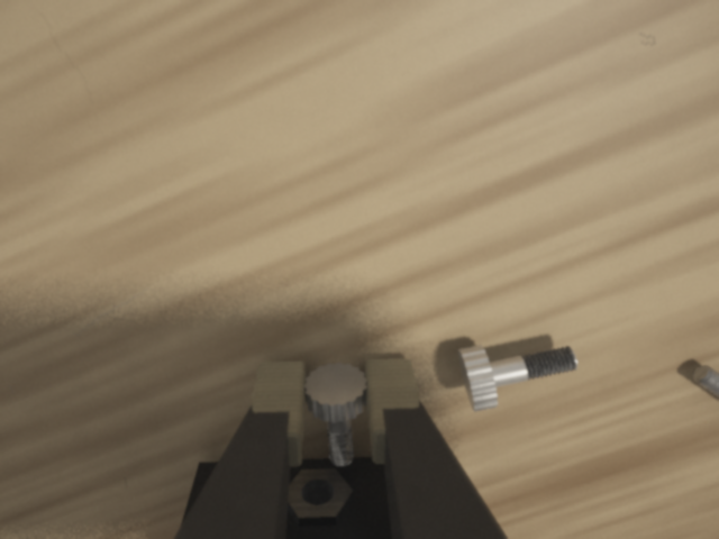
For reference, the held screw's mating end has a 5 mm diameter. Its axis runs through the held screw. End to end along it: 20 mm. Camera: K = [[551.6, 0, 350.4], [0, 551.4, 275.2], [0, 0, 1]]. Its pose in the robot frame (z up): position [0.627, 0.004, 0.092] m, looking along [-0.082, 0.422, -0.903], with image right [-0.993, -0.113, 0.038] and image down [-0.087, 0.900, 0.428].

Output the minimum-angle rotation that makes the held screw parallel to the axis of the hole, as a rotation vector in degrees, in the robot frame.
[5, 1, -3]
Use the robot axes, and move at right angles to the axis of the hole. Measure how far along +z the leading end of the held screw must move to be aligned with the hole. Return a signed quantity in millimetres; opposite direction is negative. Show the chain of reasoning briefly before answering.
Move right ≈ -5.0 mm, along [-0.99, -0.12, -0.02]
Move to the far side ≈ -8.5 mm, along [0.02, 0.00, -1.00]
z: -5.0 × -0.02 + -8.5 × -1.0 = 8.6 mm
So: +8.6
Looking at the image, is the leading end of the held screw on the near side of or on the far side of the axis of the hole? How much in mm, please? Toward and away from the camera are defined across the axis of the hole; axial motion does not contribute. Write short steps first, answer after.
Tip at [341, 457], hole at [317, 491]
Gap along the axis ≈ 0.4 mm
Pushed straight in, it lands at [341, 458]
Its miss has a component of 31.8 px to the far side
Scale that way ≈ 3.75 px/mm
Offset = 31.8 / 3.75 = 8.5 mm
So: Far side, 8.5 mm
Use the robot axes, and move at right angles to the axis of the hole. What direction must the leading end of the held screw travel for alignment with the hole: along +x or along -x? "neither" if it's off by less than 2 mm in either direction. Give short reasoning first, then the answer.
Move right ≈ -5.0 mm, along [-0.99, -0.12, -0.02]
Move to the far side ≈ -8.5 mm, along [0.02, 0.00, -1.00]
x: -5.0 × -0.99 + -8.5 × 0.02 = 4.8 mm
So: +x
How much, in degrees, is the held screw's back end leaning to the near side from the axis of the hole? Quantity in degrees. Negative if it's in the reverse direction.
+5
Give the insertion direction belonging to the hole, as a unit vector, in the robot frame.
[-0.12, 0.99, 0.00]
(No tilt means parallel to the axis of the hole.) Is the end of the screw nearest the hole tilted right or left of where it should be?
right
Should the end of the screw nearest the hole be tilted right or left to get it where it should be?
left
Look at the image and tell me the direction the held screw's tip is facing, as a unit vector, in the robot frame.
[-0.16, 0.98, -0.09]
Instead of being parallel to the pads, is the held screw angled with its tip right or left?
Right
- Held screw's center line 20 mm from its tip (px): [335, 384]
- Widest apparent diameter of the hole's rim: 33 px
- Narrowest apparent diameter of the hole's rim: 26 px
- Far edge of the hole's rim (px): [317, 479]
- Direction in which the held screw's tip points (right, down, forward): [0.05, 0.86, 0.51]
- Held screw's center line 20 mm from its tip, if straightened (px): [340, 378]
